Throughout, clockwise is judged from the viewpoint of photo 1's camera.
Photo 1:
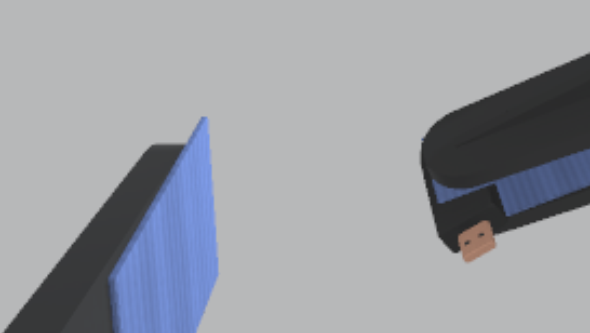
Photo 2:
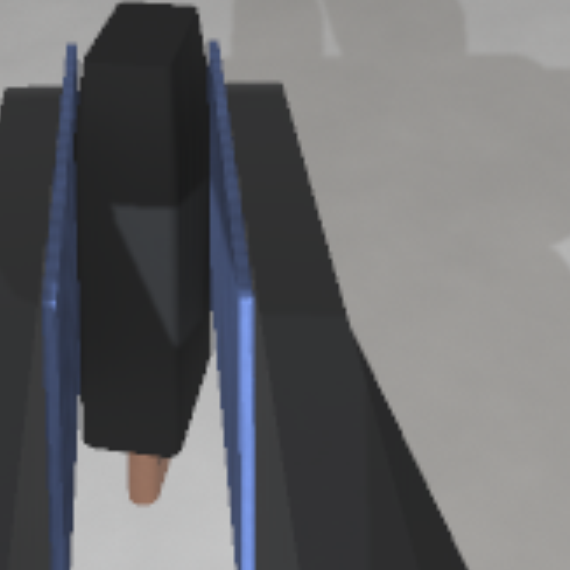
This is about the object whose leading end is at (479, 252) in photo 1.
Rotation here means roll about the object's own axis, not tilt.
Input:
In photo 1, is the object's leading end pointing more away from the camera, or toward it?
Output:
toward
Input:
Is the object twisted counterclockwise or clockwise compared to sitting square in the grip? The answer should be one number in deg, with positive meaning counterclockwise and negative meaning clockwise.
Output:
13
